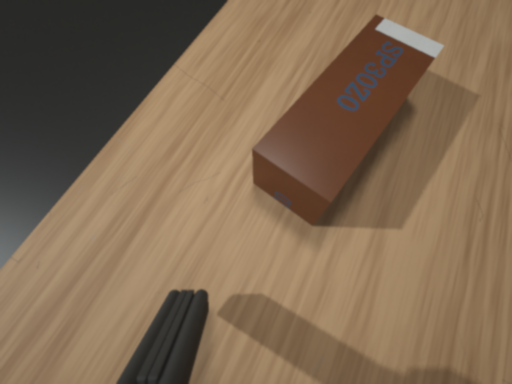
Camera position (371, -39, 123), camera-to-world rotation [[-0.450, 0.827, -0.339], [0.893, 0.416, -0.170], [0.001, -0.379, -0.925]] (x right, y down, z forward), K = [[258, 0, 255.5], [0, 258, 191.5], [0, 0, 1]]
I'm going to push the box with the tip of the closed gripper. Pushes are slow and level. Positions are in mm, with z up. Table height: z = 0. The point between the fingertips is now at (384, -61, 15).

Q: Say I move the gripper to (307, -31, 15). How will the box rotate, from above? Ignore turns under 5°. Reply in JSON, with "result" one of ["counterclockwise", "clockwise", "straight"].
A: {"result": "counterclockwise"}
